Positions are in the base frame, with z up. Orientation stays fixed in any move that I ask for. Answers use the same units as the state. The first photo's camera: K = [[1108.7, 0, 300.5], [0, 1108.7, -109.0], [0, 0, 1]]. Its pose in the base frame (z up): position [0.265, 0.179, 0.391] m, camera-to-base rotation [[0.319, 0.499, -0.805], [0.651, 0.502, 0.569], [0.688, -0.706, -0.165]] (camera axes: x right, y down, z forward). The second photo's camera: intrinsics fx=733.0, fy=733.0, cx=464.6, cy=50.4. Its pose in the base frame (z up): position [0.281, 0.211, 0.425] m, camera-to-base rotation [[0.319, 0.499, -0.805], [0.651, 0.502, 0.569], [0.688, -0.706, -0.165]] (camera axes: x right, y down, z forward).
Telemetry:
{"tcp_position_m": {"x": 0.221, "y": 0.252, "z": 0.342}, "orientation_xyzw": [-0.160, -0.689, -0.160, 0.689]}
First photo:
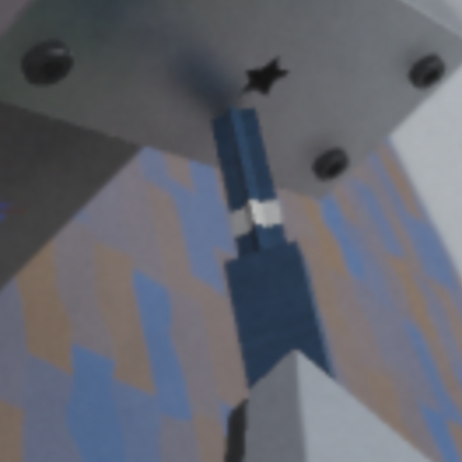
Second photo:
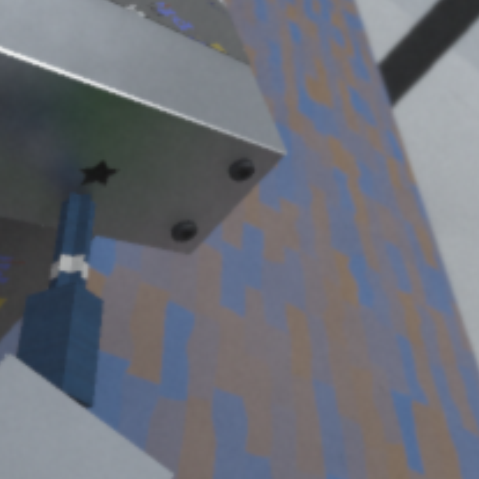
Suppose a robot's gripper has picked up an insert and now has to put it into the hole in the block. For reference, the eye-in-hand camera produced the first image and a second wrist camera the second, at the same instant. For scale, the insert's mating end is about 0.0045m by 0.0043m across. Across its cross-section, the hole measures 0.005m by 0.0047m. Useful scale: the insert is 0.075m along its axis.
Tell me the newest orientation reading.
[-0.160, -0.689, -0.160, 0.689]
